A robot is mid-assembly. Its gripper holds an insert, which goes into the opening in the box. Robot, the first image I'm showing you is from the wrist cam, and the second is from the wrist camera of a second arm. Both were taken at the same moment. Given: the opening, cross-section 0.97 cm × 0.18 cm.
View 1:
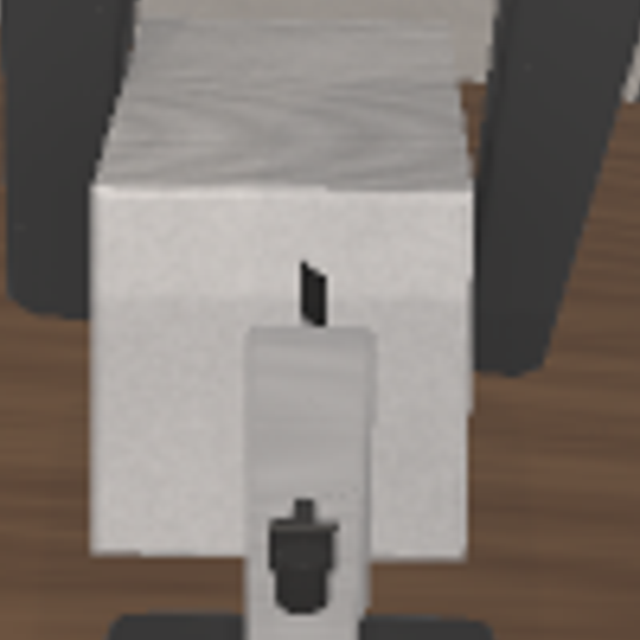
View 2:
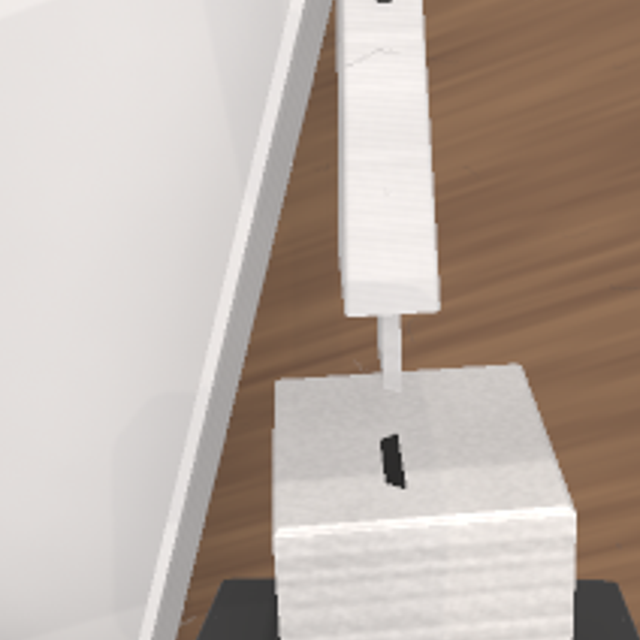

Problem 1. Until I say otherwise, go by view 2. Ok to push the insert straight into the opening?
Yes. It's lined up and straight, so slide it straight in.
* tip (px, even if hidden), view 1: (311, 380)
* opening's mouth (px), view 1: (313, 326)
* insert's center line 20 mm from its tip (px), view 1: (306, 515)
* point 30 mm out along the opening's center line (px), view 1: (306, 519)
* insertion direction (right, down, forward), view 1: [0.01, -0.18, 0.98]
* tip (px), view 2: (389, 369)
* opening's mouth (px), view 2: (392, 460)
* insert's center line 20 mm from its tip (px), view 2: (382, 156)
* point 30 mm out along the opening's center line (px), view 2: (382, 150)
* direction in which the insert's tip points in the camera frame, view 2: [0.02, 0.93, 0.36]
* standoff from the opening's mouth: 9.4 mm
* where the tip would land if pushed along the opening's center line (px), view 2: (392, 460)
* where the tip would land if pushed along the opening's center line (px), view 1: (313, 326)
